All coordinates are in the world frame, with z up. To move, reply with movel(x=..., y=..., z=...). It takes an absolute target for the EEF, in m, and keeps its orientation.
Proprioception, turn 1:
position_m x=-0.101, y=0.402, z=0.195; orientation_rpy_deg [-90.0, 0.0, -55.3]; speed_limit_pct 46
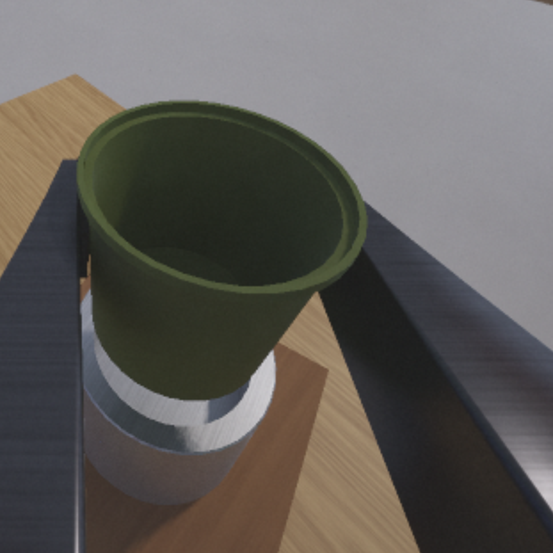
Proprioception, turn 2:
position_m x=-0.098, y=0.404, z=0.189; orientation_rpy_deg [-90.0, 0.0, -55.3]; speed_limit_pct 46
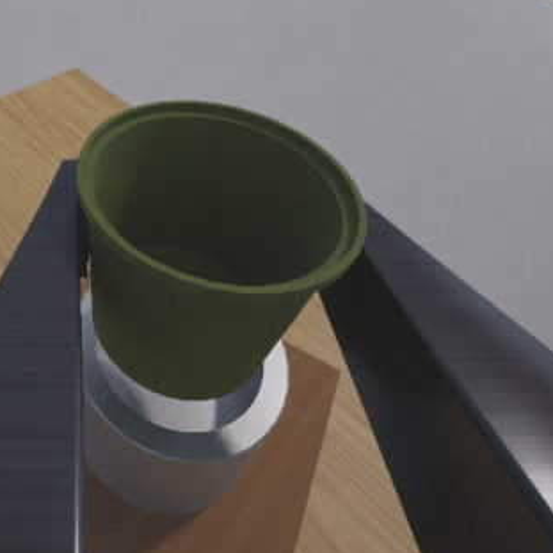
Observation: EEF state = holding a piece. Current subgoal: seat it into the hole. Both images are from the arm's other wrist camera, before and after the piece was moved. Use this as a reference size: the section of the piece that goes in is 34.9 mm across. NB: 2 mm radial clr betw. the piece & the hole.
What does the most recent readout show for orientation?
[-90.0, 0.0, -55.3]

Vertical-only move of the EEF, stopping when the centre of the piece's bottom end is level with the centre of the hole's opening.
movel(x=-0.098, y=0.404, z=0.171)

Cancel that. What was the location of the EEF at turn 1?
x=-0.101, y=0.402, z=0.195

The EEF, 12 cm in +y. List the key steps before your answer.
Now at x=-0.098, y=0.404, z=0.189
Move by x=0.000, y=0.120, z=0.000
x: -0.098 + 0.000 = -0.098
y: 0.404 + 0.120 = 0.524
z: 0.189 + 0.000 = 0.189
Answer: movel(x=-0.098, y=0.524, z=0.189)
